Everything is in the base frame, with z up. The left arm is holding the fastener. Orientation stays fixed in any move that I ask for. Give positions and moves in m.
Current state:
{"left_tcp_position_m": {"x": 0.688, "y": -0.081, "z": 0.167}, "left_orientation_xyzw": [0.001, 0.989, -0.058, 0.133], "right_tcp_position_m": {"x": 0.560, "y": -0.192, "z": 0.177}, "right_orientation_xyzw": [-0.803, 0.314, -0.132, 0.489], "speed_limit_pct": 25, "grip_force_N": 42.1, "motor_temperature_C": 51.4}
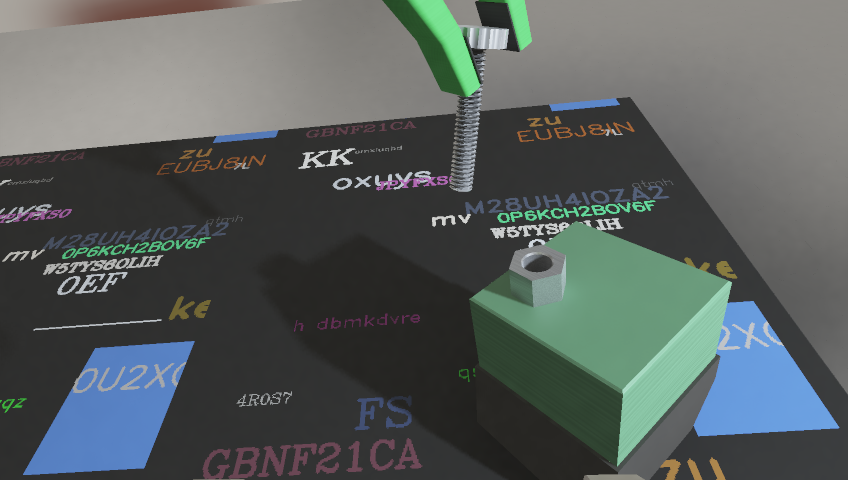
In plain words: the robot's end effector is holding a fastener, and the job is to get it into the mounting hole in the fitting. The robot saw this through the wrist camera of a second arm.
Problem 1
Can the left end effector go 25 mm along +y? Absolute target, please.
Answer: {"x": 0.688, "y": -0.056, "z": 0.167}

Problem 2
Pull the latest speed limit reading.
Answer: 25%
